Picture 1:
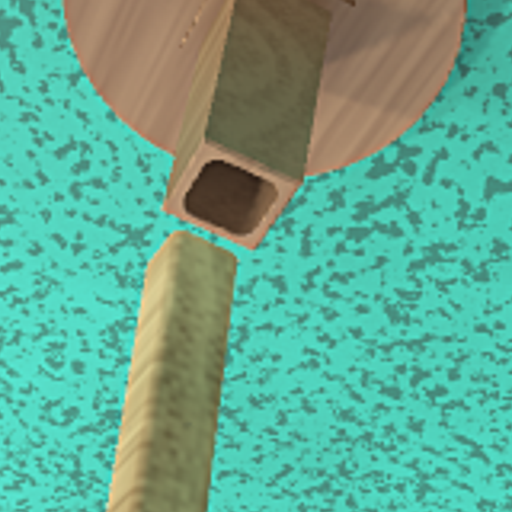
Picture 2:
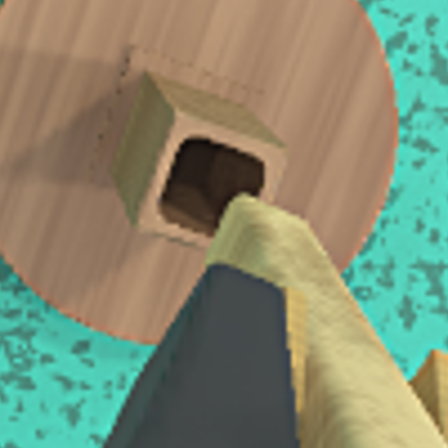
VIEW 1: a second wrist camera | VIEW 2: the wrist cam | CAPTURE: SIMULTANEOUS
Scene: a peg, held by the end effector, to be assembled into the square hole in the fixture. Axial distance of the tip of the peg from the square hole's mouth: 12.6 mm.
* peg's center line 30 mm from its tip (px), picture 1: (157, 503)
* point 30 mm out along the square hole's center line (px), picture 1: (186, 412)
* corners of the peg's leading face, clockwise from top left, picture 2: (235, 189), (314, 225), (277, 302), (198, 268)
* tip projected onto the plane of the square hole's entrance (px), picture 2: (236, 216)
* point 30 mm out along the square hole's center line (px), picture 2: (261, 264)
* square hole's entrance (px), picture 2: (212, 189)
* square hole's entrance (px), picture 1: (229, 199)
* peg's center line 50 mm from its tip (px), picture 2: (339, 421)
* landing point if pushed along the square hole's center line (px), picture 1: (210, 177)

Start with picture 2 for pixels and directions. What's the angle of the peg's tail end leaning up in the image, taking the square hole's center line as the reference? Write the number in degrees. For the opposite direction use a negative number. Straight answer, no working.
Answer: 1

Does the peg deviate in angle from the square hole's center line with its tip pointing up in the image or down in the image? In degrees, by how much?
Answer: down, 1 degree

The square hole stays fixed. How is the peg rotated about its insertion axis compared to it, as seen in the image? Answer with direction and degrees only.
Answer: clockwise 5 degrees

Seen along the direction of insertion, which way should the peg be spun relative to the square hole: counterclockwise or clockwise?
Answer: It should be spun counterclockwise.
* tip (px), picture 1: (192, 262)

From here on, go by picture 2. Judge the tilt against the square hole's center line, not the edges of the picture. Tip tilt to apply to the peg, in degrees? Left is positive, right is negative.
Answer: +3°

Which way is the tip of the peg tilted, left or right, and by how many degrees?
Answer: Right, 3 degrees
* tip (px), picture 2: (256, 246)
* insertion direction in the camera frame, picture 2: [-0.20, -0.28, 0.94]

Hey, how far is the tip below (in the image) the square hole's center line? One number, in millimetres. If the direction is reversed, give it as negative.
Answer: 2.7

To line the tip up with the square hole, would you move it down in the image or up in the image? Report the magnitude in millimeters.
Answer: up, 2.7 mm
